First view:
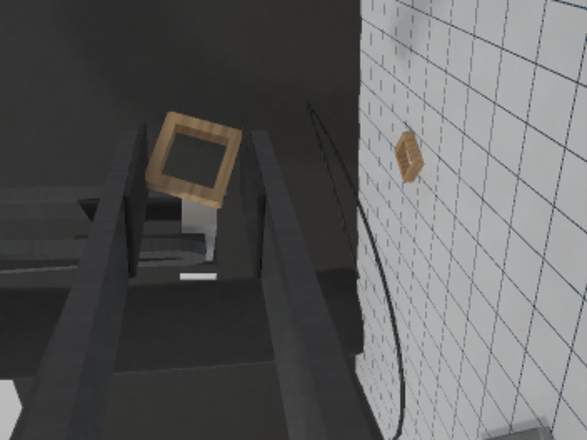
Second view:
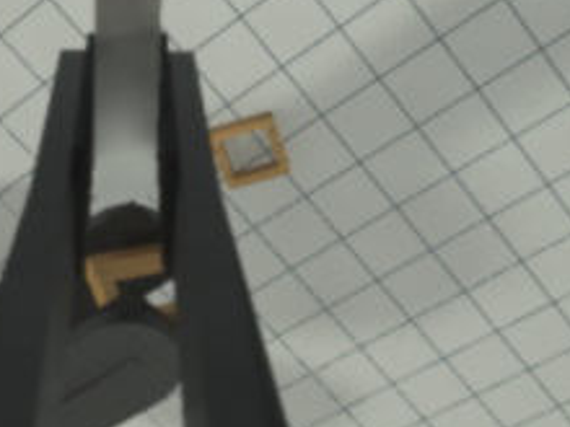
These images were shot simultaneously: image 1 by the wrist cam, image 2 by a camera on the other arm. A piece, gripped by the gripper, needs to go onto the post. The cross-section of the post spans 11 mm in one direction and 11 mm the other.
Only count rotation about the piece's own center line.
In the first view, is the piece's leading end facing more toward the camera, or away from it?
away

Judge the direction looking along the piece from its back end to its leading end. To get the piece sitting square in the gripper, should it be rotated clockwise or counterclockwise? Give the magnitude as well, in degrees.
counterclockwise, 17.7°

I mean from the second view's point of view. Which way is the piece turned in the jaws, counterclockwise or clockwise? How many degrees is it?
counterclockwise, 17.7°
